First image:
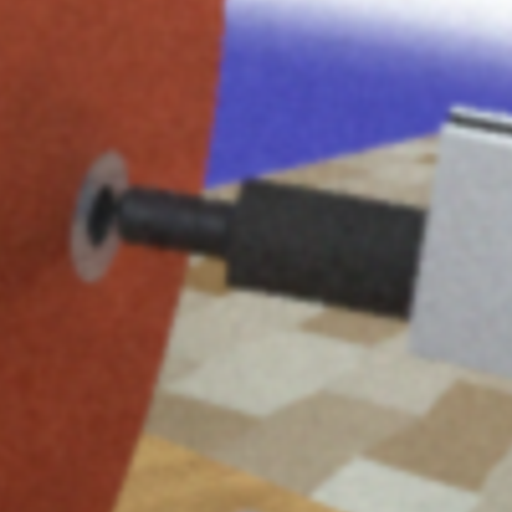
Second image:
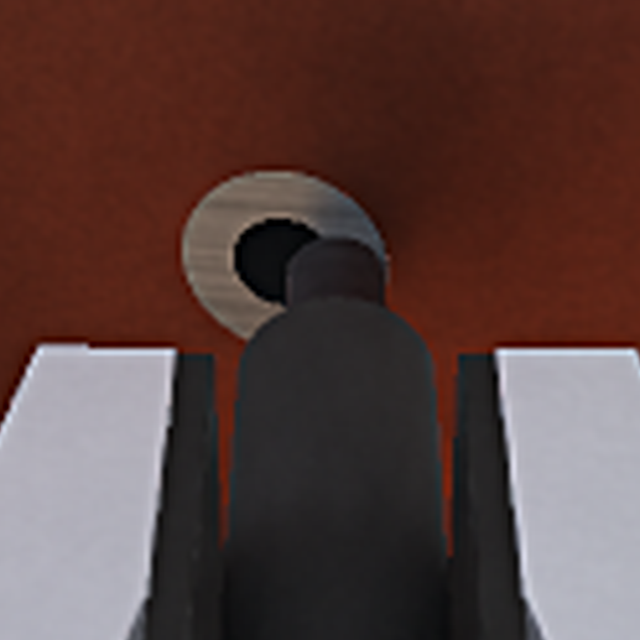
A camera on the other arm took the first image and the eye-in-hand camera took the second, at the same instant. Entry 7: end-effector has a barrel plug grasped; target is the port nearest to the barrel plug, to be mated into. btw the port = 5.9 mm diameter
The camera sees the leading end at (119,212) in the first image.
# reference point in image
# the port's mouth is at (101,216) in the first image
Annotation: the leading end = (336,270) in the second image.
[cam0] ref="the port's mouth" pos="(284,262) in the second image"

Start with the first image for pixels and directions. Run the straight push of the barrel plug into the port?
No. Swing the barrel plug's tail end 2° down in the image and 9° towards the camera, pivoting on its leading end. Shift the barrel plug 1 mm down in the image and 3 mm towards the camera. Then guide it straight in.
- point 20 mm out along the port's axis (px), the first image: (314,262)
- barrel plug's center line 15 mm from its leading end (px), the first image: (281,240)
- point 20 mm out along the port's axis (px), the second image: (208,474)
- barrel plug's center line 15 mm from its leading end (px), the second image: (336,426)
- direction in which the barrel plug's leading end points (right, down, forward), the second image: [0.01, -0.44, 0.90]
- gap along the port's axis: 0 mm
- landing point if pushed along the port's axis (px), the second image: (337,265)
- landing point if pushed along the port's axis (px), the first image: (114,211)

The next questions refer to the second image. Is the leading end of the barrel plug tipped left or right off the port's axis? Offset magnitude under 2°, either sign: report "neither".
left
